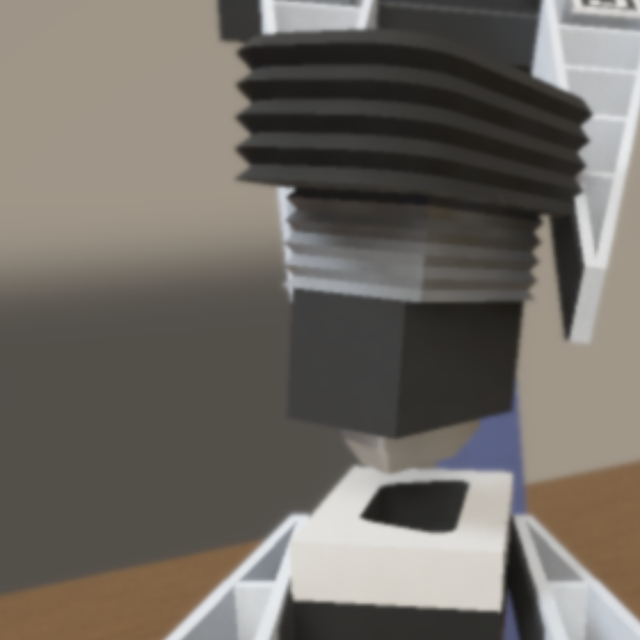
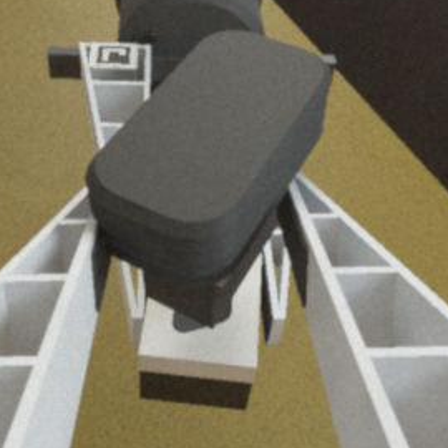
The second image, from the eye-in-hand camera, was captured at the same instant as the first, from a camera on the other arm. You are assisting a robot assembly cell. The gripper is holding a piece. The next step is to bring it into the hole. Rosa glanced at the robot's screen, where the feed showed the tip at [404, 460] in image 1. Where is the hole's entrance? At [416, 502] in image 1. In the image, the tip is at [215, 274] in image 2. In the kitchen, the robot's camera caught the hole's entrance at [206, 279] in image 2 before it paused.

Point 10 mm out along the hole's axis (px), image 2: [208, 256]
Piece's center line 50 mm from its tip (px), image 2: [216, 127]
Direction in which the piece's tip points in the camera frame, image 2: [0.01, 0.67, 0.74]
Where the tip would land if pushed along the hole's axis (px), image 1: [403, 498]

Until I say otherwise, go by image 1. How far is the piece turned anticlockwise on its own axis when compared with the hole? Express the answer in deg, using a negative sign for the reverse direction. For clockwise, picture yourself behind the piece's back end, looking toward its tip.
-24

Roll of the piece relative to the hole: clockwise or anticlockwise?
Clockwise
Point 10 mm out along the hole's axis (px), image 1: [417, 437]

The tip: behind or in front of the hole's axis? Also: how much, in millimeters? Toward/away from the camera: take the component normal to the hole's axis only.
Behind, 2.4 mm

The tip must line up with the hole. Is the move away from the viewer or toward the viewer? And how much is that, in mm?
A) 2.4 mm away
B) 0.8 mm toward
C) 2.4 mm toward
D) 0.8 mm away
C
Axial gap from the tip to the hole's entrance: 6.0 mm

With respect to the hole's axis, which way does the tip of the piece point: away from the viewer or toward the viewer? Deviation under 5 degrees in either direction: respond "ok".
ok

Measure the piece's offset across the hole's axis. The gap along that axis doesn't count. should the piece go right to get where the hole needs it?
yes

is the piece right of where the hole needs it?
no

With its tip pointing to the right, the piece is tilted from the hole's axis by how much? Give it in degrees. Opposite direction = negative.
-4
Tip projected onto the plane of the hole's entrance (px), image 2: [214, 287]
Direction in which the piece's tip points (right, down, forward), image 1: [-0.08, 0.95, 0.30]

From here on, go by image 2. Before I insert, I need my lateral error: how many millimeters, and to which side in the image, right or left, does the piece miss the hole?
2.3 mm, right

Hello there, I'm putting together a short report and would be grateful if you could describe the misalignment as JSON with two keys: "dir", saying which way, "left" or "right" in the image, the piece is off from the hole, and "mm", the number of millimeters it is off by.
{"dir": "right", "mm": 2.3}
